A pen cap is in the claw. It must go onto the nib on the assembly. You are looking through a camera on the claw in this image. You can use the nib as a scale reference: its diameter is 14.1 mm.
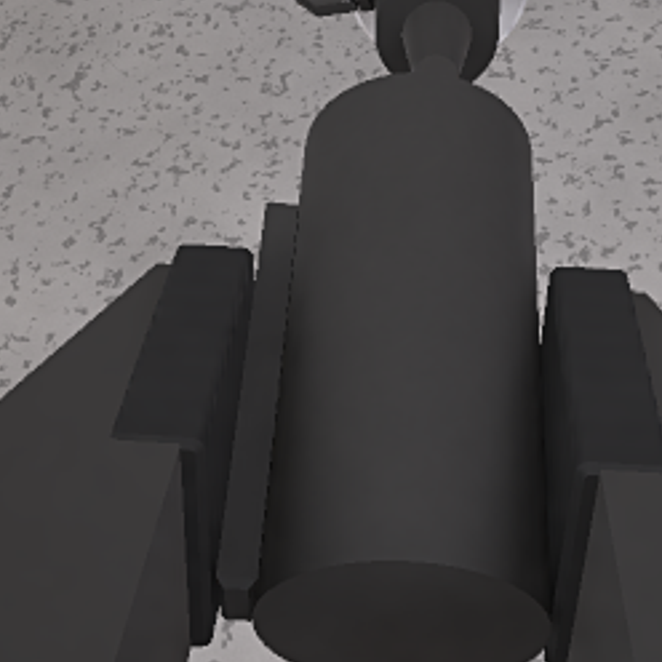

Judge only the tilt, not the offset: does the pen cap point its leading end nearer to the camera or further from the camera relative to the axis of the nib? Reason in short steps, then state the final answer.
If it were straight, the pen cap would be seen about 26° from end-on
It's seen about 45° from end-on
Its tail end leans 45 - 26 = 19° further from the camera, so its leading end points nearer to the camera
Final answer: nearer
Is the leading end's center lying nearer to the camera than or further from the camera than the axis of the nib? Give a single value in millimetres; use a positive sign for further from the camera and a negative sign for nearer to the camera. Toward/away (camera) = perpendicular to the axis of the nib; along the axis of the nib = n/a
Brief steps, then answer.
Leading end at [418, 156], nib at [435, 76]
Gap along the axis ≈ 19.1 mm
Pushed straight on, it lands at [422, 68]
Its miss has a component of 7.9 px nearer to the camera
Scale that way ≈ 10.03 px/mm
Offset = 7.9 / 10.03 = 0.8 mm
Final answer: -0.8
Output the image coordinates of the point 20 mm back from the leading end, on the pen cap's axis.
[411, 354]
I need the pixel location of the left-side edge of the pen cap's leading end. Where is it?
[305, 153]
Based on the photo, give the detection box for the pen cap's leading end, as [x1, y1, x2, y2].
[305, 69, 531, 231]
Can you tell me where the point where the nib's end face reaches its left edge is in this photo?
[413, 75]
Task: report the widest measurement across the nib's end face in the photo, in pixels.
45
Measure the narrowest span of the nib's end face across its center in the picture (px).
42
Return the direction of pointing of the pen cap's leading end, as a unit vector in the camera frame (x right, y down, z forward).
[0.04, -0.79, 0.61]
